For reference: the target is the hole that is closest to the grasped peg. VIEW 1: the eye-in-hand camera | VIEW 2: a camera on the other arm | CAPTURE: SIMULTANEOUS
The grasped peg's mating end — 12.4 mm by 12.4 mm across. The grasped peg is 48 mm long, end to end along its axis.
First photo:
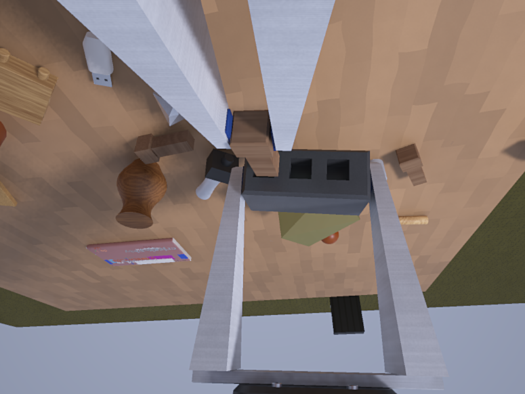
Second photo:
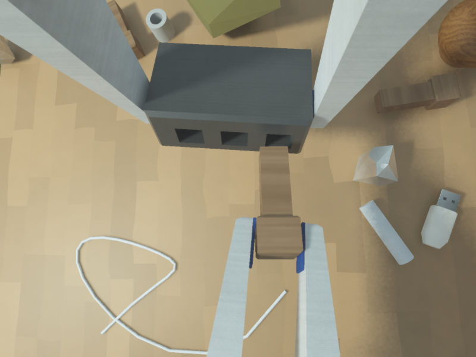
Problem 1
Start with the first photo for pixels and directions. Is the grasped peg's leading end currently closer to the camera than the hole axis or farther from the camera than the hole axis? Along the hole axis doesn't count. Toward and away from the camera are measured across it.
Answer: closer
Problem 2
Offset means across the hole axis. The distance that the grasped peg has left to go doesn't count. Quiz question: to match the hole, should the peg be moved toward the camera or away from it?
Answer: Away from it
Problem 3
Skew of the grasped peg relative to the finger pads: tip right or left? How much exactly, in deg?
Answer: 6° right
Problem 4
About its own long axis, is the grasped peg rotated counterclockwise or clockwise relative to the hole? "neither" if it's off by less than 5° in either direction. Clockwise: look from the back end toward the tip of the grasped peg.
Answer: neither
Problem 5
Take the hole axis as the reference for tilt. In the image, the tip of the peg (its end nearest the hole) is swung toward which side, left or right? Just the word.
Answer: right
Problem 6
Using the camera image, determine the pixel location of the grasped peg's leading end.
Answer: [268, 165]
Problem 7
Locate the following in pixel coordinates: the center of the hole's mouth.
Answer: [264, 167]
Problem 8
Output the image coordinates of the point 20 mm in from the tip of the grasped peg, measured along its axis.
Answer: [261, 151]
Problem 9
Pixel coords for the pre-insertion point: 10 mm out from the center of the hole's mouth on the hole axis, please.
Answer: [262, 161]
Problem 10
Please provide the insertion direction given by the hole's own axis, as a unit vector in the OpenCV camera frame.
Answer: [0.11, 0.27, 0.96]
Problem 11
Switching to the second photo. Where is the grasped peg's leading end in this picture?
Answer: [272, 152]
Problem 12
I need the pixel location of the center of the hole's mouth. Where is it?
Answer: [279, 141]
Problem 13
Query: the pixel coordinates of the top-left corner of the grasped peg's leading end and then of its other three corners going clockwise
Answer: [260, 146], [287, 146], [284, 158], [258, 159]
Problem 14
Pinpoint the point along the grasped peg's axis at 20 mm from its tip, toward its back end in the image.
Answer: [274, 193]
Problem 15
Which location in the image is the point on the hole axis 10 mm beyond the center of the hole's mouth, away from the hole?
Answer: [278, 160]
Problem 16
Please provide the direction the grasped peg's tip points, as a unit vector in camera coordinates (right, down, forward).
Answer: [0.00, -0.92, 0.39]
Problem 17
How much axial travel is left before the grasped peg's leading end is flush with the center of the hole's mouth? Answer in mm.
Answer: 7.3 mm
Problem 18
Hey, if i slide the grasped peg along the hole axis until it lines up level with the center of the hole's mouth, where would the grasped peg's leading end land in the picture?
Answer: [272, 139]
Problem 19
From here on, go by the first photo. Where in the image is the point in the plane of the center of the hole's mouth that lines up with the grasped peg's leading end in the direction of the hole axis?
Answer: [269, 170]
